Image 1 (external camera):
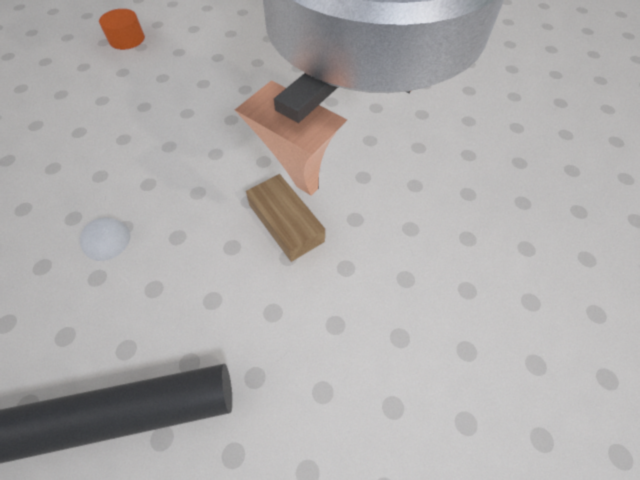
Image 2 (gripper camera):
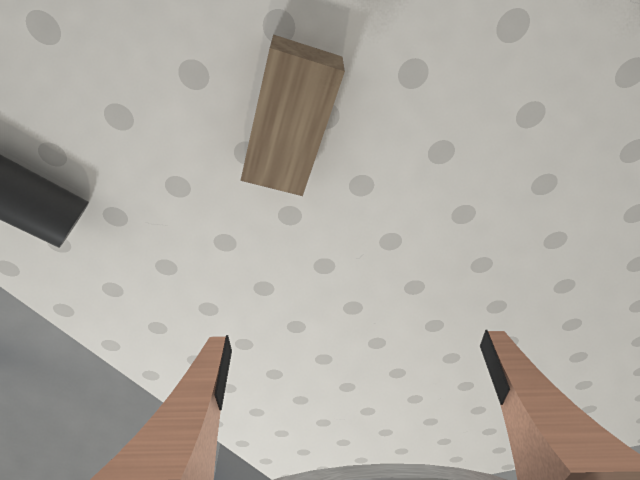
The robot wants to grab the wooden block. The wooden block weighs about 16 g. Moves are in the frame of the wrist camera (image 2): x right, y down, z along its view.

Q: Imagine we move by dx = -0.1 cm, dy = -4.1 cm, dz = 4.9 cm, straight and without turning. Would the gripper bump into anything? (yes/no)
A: no
